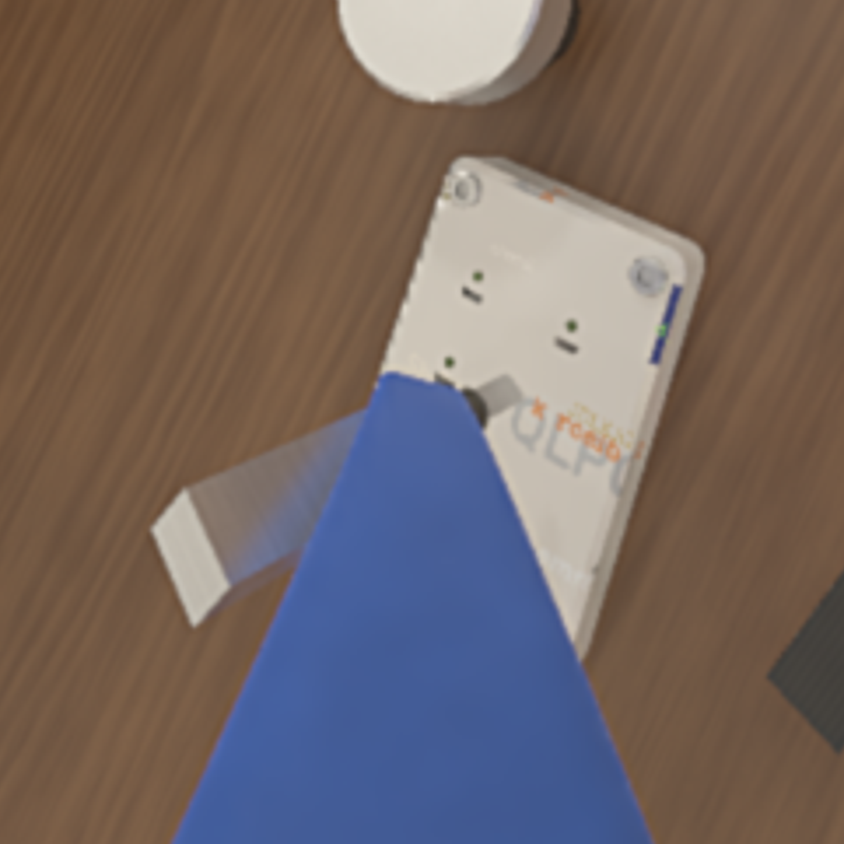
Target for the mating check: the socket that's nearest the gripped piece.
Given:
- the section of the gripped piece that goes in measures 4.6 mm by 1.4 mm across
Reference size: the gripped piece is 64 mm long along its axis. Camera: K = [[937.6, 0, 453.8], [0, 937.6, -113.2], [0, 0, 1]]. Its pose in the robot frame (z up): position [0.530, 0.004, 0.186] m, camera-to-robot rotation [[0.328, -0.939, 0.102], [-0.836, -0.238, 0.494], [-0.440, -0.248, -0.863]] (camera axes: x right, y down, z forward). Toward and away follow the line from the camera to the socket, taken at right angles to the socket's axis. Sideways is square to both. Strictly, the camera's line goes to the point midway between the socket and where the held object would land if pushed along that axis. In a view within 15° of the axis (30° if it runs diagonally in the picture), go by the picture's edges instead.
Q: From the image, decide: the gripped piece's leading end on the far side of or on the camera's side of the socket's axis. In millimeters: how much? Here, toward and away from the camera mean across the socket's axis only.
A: 2.4 mm to the far side

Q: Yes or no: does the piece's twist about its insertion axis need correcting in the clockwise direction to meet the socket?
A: No

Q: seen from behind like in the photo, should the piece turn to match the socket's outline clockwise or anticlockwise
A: anticlockwise

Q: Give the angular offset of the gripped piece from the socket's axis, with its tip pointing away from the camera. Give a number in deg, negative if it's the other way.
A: -9

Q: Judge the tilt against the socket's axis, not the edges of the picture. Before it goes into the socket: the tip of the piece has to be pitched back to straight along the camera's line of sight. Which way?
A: Away from the lens

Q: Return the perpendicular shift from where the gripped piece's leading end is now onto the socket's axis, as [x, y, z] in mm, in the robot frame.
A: [3.1, -0.1, 0.0]

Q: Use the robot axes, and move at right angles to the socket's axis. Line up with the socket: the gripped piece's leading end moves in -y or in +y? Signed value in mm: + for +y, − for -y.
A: -0.1

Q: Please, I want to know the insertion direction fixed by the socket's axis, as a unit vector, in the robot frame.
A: [0.00, 0.00, -1.00]

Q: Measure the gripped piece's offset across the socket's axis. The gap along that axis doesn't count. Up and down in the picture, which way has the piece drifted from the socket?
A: Down

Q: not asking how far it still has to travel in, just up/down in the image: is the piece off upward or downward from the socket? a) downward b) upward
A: a

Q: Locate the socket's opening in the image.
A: (565, 346)

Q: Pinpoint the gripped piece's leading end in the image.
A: (515, 387)

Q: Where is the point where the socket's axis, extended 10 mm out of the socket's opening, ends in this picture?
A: (545, 356)

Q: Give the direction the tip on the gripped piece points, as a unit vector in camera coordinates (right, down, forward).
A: [0.57, 0.17, 0.81]

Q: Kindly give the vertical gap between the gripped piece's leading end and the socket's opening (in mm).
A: 20.0

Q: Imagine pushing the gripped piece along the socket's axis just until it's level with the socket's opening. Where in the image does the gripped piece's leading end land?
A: (559, 363)

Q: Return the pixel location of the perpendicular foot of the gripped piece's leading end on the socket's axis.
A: (522, 368)

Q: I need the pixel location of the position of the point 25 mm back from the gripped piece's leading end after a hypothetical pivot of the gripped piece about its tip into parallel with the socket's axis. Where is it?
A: (443, 427)
